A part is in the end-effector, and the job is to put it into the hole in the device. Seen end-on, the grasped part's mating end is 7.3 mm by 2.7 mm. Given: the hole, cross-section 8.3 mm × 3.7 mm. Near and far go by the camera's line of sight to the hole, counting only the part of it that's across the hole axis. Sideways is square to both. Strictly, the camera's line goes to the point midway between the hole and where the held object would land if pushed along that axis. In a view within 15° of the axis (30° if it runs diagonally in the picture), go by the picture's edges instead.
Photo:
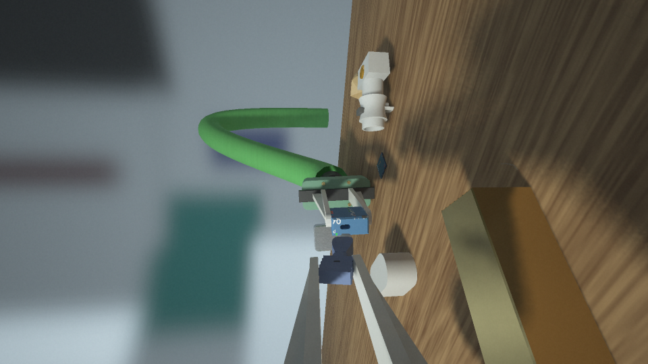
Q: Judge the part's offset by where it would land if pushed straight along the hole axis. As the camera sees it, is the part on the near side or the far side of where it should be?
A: the near side

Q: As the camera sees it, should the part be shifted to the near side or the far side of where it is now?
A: the far side

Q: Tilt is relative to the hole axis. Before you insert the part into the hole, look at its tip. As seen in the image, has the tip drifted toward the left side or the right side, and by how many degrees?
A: The right side, 11 degrees

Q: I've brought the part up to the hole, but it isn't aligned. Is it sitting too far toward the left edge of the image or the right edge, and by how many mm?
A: The left edge, 2 mm

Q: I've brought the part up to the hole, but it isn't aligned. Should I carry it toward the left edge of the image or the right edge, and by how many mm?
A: The right edge, 2 mm

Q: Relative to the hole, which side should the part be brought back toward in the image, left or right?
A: Right
